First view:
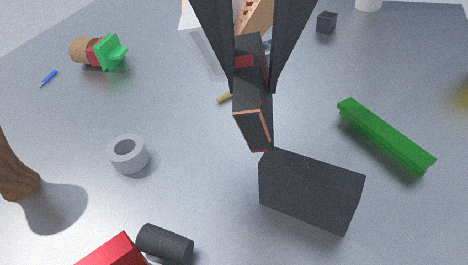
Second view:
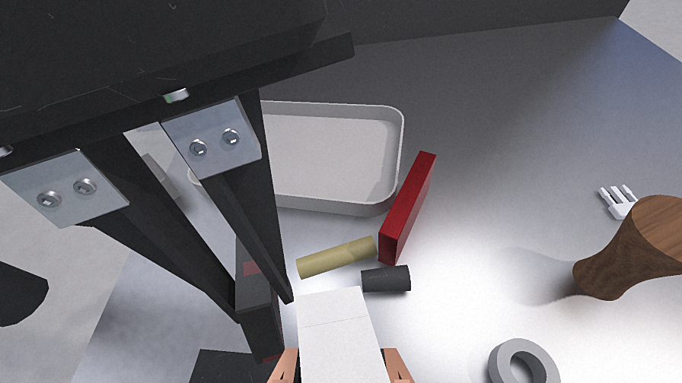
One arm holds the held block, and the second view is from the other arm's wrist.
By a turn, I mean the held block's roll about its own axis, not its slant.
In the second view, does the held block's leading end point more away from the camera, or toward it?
Toward

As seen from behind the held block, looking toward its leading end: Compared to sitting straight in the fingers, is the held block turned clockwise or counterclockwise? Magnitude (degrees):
12° counterclockwise
